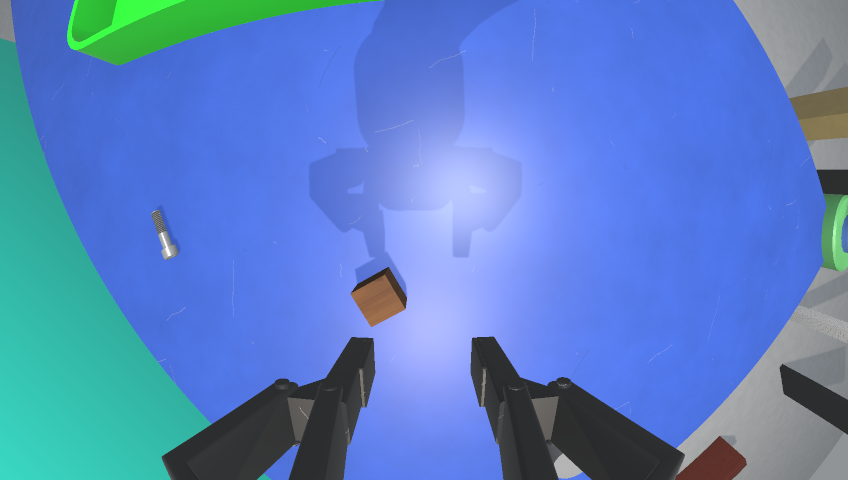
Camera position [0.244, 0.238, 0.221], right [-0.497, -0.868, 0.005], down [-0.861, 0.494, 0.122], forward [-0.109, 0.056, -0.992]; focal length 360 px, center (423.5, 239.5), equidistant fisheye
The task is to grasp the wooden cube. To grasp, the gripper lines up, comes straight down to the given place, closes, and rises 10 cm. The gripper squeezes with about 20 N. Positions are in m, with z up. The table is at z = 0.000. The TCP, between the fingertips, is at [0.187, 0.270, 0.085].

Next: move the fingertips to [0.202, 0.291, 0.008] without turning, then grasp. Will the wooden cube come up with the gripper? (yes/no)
yes

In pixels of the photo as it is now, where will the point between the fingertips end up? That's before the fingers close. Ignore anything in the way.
[380, 298]

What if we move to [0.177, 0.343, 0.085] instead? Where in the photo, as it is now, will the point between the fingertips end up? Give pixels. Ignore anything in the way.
[301, 432]

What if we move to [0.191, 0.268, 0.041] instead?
[422, 311]

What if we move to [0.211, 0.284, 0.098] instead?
[357, 335]

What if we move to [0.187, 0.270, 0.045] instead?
[422, 323]
